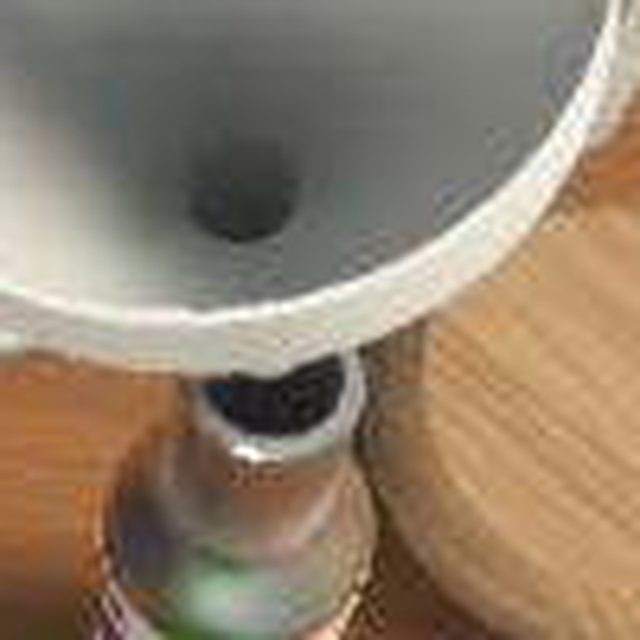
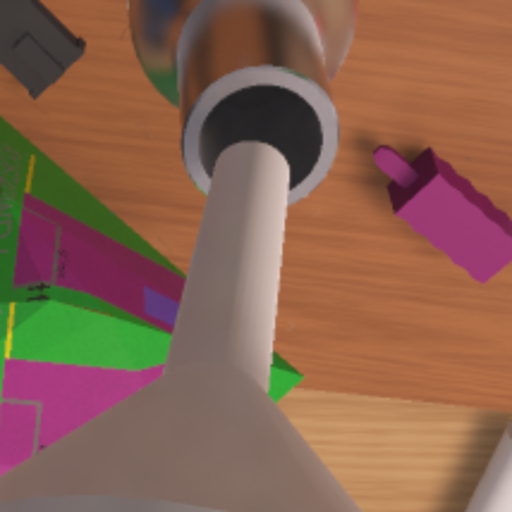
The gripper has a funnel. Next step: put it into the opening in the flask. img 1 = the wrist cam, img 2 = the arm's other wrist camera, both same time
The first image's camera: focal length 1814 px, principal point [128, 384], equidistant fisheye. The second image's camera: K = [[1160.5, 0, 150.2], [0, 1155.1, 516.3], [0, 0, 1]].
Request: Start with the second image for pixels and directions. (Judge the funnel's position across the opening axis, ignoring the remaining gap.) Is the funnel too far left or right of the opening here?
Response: left
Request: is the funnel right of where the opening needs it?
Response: no
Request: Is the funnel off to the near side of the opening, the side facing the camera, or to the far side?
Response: near
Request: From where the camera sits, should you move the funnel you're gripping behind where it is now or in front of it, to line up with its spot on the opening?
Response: Behind
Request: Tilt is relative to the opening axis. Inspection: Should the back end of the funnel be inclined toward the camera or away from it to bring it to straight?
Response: The back end should be inclined 8.1° toward the camera.
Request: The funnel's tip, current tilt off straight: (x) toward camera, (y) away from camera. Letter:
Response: x
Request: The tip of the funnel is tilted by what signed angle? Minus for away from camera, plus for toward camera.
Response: +8.1°
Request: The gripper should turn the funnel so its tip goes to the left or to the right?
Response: So the tip goes to the left.
